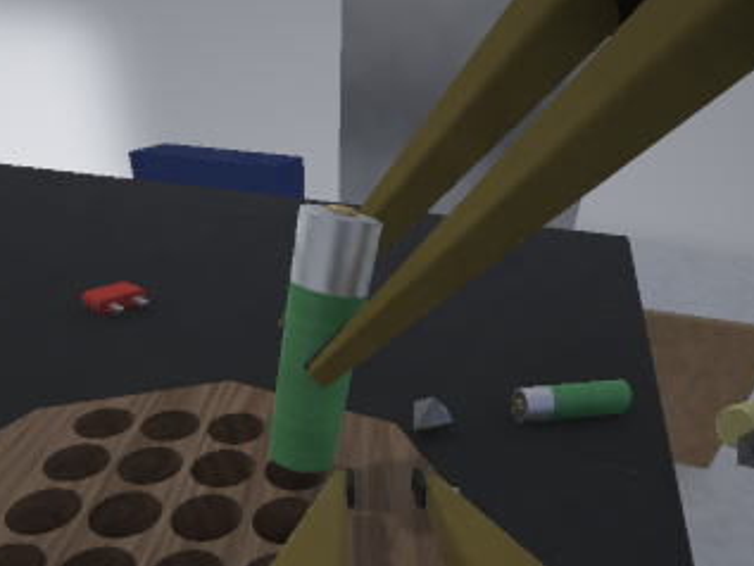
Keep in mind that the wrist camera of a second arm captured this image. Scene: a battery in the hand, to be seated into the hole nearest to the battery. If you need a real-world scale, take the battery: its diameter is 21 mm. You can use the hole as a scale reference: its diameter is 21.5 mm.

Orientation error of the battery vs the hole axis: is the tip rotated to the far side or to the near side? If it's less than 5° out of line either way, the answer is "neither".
Near side
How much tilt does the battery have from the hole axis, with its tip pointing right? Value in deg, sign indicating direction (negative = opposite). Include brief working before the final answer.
Tip at [301, 456]
50 mm back along its center line: [327, 295]
If it were straight, that would be at [295, 298]
The difference has a component of 33.3 px right
At about 3.8 px/mm, that's 33.3 / 3.8 = 8.8 mm
Its rear end leans asin(8.8 / 50) = 10° that way, so its tip points left
Answer: -10
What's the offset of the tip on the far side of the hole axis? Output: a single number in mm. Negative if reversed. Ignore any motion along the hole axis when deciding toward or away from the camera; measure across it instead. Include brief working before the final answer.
Tip at [301, 456], hole at [296, 470]
Gap along the axis ≈ 9.6 mm
Pushed straight in, it lands at [301, 479]
Its miss has a component of 9.2 px to the near side
Scale that way ≈ 1.84 px/mm
Offset = 9.2 / 1.84 = 5.0 mm
Answer: -5.0
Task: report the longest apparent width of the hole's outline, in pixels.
64 px
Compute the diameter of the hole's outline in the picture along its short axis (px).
39 px
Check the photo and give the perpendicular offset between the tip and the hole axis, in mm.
5.3 mm
